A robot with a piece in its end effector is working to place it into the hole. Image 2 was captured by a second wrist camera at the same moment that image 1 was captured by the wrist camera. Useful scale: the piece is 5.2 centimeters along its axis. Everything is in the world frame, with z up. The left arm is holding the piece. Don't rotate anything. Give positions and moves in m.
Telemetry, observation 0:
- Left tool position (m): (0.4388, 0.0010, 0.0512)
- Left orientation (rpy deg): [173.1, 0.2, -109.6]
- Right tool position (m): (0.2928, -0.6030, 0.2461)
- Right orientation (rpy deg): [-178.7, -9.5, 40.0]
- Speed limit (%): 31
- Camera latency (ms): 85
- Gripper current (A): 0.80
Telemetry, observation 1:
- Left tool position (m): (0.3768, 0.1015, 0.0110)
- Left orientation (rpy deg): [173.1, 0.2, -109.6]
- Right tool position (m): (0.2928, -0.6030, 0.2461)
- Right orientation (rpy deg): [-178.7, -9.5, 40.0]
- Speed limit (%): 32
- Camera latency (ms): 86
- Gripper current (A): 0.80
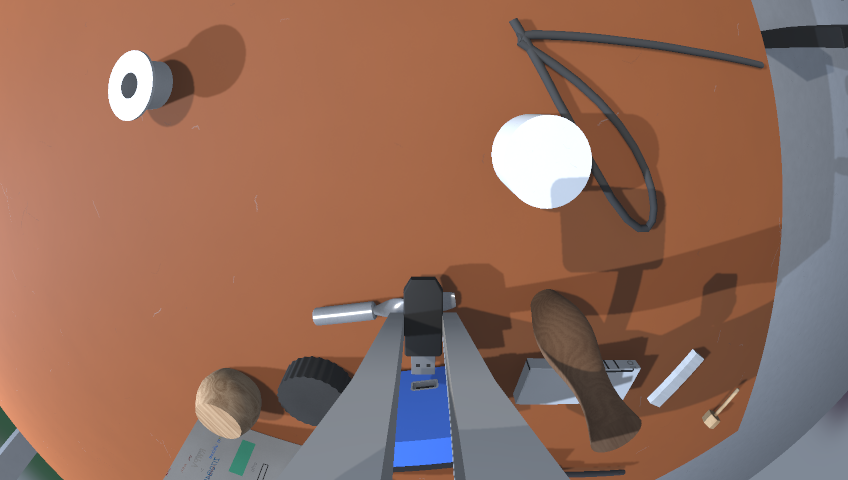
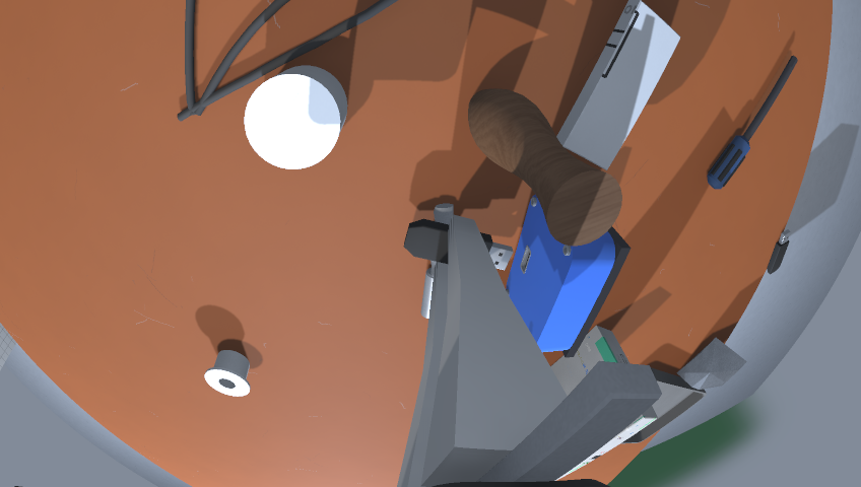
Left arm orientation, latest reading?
[173.1, 0.2, -109.6]
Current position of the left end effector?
(0.3768, 0.1015, 0.0110)
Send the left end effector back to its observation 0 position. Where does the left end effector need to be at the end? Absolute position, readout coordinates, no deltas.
(0.4388, 0.0010, 0.0512)
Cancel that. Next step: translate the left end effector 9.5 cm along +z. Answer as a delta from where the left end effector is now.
(0.0000, 0.0000, 0.0950)
